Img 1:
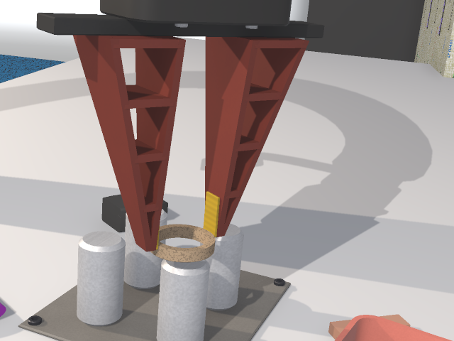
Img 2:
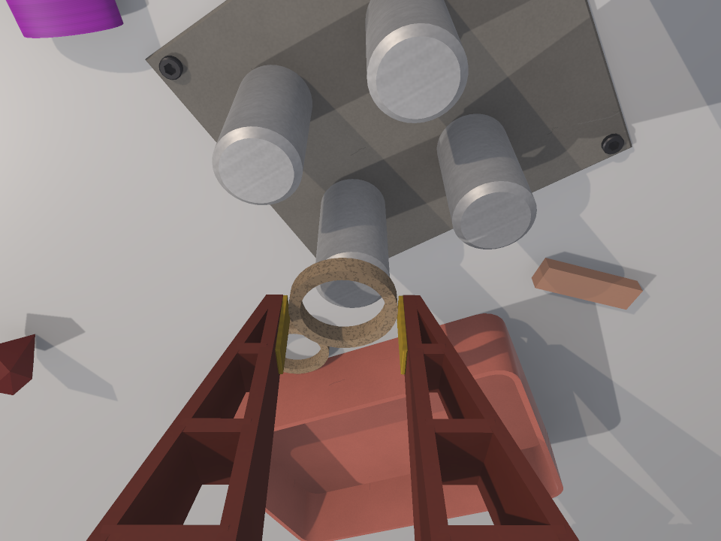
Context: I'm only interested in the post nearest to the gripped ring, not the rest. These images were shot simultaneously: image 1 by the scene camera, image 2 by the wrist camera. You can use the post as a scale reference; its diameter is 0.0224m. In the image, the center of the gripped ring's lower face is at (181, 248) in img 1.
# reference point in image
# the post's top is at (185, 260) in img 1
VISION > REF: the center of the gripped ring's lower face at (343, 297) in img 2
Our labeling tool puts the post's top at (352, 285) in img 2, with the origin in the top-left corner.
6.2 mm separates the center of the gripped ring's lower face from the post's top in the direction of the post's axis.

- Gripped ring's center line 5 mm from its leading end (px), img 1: (182, 238)
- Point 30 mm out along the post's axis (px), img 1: (190, 199)
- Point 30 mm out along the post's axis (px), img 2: (350, 367)
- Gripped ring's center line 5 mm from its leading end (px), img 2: (343, 310)
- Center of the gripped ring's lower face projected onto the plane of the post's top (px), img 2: (344, 283)
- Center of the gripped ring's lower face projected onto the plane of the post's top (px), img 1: (180, 260)
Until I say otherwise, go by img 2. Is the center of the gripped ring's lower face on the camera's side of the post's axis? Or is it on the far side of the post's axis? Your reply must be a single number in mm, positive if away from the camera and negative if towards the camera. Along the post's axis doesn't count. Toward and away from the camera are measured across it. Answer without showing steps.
-1.0
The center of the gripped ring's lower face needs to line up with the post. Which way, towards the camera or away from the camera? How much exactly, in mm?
1.0 mm away
